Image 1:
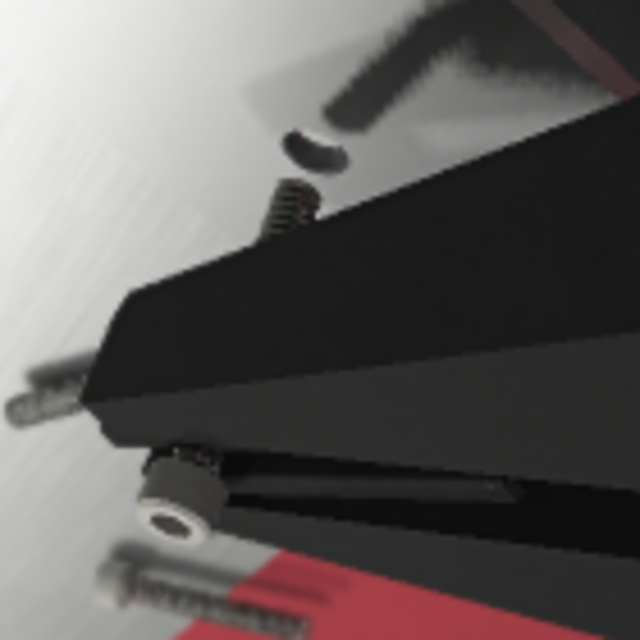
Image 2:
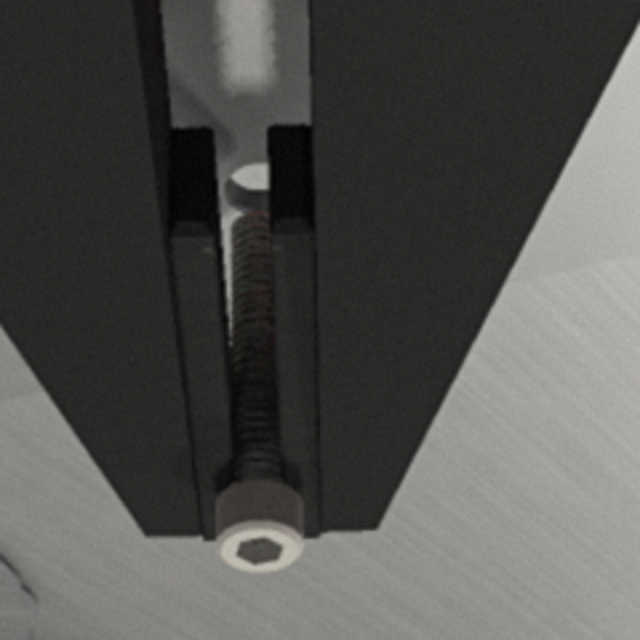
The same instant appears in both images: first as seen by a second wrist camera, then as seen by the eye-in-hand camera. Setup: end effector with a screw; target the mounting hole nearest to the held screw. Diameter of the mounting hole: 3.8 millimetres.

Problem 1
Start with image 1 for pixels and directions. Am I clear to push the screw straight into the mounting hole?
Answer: Yes. It's lined up and straight, so slide it straight in.
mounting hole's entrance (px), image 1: [315, 153]
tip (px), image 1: [299, 191]
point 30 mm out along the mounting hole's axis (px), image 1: [144, 595]
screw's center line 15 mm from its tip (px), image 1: [218, 406]
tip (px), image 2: [255, 227]
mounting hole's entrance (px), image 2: [259, 190]
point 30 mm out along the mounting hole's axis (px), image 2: [267, 619]
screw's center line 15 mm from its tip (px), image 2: [258, 432]
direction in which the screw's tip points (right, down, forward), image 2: [-0.03, -0.86, 0.50]
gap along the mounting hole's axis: 0.3 cm
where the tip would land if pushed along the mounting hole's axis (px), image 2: [255, 189]
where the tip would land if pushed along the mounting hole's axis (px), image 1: [314, 150]

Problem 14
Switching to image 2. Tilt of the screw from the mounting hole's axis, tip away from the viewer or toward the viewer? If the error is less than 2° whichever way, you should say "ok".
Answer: ok

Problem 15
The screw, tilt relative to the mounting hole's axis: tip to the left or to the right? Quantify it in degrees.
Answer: 0°

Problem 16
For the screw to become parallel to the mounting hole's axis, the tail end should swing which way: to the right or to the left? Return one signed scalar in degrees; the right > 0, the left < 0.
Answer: 0
